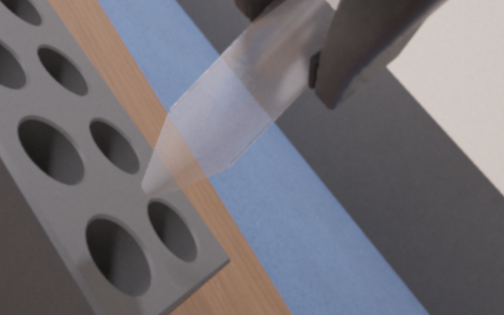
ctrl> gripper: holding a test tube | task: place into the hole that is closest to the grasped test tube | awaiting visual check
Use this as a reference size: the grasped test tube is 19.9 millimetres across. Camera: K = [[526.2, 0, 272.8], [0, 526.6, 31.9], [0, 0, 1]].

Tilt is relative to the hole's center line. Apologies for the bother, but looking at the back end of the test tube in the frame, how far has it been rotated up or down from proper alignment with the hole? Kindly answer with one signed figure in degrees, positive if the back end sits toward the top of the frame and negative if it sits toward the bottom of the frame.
+5°
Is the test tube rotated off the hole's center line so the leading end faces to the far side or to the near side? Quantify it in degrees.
near side, 1°
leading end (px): (149, 190)
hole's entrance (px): (121, 253)
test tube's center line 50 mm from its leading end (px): (292, 41)
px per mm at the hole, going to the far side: 2.3
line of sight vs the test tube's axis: 67°
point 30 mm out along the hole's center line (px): (214, 172)
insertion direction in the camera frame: [-0.75, 0.66, 0.05]
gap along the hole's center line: 14.7 mm
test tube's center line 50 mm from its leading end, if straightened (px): (305, 54)
